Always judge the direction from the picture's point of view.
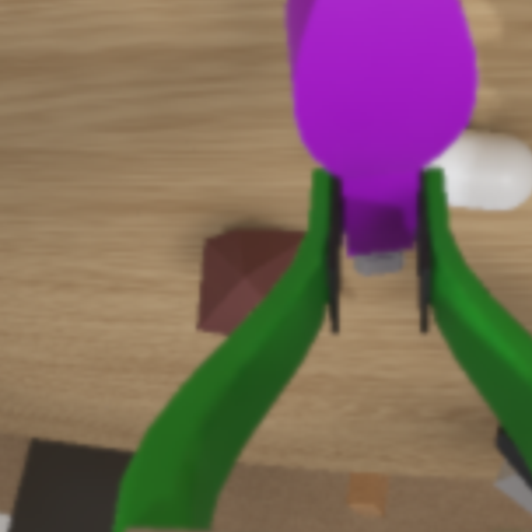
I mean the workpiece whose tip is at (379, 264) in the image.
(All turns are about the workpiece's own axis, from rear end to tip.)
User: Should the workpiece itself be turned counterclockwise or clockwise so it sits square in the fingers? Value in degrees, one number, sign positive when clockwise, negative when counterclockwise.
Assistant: +8

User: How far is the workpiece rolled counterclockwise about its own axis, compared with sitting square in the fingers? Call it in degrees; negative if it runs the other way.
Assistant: +8
